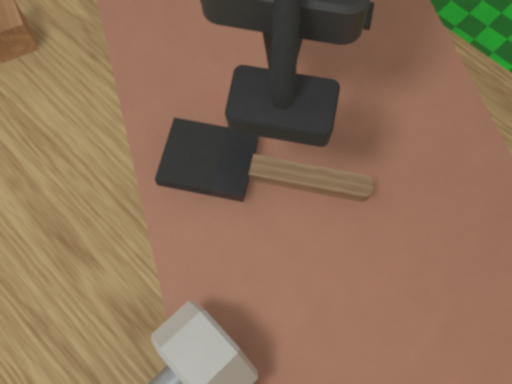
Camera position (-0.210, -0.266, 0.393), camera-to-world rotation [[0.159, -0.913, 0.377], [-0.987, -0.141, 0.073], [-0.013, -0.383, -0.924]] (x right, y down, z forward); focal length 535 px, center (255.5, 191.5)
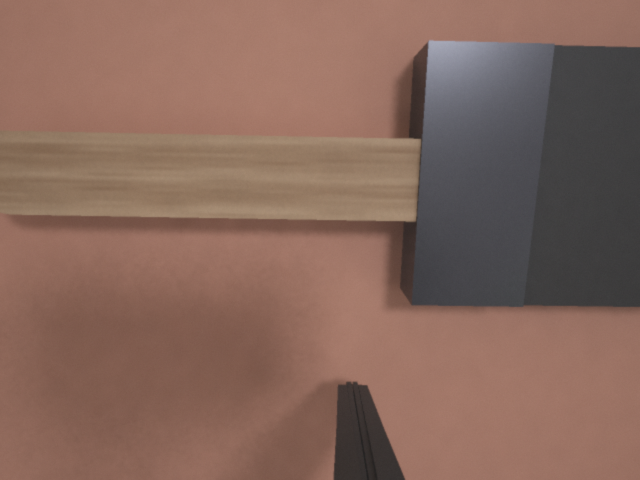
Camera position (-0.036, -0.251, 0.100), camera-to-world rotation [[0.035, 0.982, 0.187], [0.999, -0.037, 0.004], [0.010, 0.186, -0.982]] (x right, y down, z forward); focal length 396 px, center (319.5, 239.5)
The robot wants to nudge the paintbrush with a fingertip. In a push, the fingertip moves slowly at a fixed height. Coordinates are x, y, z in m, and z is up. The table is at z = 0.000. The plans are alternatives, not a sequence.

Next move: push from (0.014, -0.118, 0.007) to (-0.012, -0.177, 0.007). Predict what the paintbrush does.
It slides along with almost no turn.

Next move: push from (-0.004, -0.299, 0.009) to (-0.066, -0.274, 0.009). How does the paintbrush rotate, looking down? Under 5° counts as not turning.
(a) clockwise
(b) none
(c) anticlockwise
a

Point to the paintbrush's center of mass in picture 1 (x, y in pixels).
(243, 165)

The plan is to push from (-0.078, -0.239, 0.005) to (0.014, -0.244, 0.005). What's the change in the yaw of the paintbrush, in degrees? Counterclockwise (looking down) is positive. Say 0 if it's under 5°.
43

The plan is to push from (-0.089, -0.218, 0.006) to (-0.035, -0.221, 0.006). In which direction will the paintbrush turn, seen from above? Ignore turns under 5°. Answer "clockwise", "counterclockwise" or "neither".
neither

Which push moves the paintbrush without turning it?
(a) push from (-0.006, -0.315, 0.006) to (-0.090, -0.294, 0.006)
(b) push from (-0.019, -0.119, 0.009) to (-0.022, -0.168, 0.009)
(b)

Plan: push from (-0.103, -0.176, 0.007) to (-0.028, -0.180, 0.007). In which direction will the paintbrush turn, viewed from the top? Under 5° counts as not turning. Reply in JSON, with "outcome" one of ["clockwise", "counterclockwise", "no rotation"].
{"outcome": "clockwise"}

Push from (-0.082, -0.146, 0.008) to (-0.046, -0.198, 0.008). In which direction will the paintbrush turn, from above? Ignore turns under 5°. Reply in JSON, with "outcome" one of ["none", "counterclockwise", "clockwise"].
{"outcome": "clockwise"}

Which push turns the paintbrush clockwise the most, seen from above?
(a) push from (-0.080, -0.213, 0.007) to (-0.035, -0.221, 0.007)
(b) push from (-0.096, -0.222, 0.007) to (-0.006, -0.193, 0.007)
(b)

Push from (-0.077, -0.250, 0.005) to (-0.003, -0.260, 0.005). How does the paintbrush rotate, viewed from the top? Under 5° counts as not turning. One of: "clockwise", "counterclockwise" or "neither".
counterclockwise

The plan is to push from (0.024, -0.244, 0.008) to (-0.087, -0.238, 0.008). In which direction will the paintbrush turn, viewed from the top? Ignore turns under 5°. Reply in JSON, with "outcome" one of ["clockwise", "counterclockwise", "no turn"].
{"outcome": "clockwise"}
